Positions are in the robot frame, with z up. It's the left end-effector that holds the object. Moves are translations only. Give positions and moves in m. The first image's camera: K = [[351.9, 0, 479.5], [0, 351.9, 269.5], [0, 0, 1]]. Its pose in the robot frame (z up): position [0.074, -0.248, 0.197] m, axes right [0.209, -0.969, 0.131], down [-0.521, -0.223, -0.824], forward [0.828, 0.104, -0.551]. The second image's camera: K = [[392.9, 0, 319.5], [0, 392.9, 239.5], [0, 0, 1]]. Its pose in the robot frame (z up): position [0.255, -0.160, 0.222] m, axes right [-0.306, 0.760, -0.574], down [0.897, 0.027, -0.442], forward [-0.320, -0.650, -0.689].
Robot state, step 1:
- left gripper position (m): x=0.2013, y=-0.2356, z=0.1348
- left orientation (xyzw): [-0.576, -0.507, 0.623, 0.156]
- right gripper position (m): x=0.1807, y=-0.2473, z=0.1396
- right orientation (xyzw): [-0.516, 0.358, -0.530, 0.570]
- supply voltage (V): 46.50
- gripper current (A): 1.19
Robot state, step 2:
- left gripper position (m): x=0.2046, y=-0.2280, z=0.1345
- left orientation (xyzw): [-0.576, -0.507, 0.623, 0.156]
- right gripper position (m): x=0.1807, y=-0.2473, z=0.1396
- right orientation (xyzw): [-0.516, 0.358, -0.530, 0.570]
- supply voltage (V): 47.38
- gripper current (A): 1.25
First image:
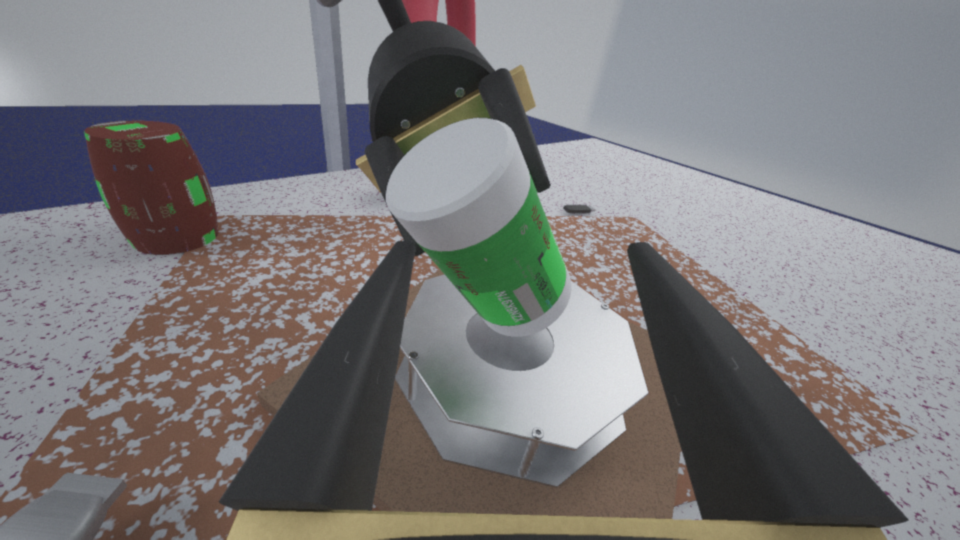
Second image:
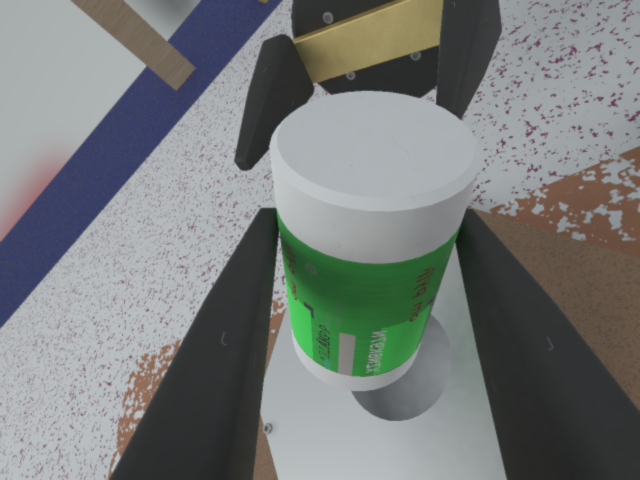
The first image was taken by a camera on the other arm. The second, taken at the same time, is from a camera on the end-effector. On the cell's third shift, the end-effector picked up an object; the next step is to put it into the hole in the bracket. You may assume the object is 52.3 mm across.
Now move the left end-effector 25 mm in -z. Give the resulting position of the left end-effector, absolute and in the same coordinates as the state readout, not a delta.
x=0.2046, y=-0.2280, z=0.1095

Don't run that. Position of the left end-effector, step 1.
x=0.2013, y=-0.2356, z=0.1348

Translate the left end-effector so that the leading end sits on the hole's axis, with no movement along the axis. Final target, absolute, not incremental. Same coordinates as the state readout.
x=0.2073, y=-0.2261, z=0.1345
